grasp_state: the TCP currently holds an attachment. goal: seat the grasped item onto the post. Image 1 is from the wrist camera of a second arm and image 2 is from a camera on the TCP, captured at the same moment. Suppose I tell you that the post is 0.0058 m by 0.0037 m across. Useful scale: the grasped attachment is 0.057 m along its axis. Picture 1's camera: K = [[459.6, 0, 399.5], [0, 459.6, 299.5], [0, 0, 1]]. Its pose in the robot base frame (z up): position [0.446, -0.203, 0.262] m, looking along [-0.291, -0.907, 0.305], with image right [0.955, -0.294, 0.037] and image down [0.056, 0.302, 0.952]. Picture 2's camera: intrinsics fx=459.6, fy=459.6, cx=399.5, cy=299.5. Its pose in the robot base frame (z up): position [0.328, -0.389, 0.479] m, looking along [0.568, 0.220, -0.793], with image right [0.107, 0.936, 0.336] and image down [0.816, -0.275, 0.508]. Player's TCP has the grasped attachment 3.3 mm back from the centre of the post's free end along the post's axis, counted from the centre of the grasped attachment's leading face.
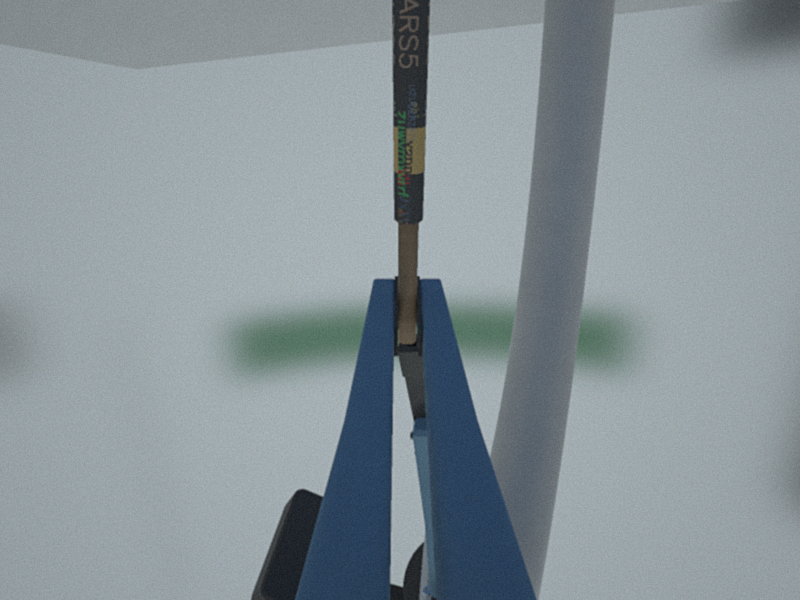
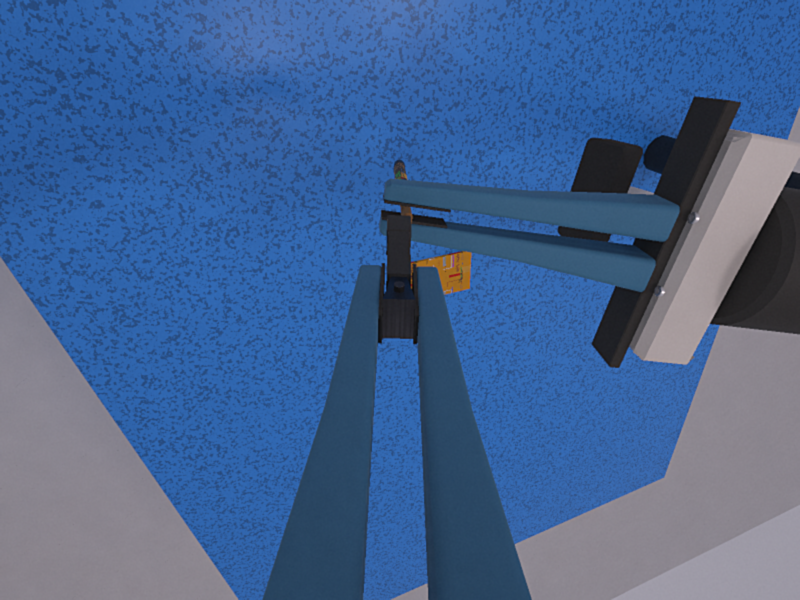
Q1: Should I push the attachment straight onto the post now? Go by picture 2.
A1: No. Swing the attachment's back end 3° to the right and 8° toward the viewer, pivoting on its leading end. Twist it 7° clockwise, as seen from its back end. Shift the attachment 3.7 mm to the right and 1.6 mm toward the viewer. Then guide it straight on.

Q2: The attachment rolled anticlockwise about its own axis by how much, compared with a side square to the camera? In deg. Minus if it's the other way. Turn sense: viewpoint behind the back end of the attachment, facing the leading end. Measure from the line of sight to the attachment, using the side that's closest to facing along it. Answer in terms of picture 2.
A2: -2
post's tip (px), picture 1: [407, 341]
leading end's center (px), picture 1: [414, 342]
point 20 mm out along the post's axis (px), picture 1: [406, 383]
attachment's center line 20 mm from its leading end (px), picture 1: [421, 382]
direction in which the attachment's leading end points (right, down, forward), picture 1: [-0.15, -0.79, -0.59]
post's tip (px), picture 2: [407, 220]
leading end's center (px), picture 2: [398, 228]
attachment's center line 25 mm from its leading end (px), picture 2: [398, 261]
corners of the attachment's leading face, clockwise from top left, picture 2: [387, 214], [411, 215], [409, 241], [386, 240]
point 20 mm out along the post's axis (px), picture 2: [410, 237]
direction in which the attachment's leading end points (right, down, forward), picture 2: [0.00, -0.58, 0.81]
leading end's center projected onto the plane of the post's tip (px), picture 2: [398, 225]
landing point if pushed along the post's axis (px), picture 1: [414, 335]

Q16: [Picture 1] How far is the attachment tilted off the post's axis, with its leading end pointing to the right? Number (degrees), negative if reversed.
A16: -8

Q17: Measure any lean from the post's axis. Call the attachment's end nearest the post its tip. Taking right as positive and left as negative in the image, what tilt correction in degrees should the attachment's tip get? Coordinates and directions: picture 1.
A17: 8°
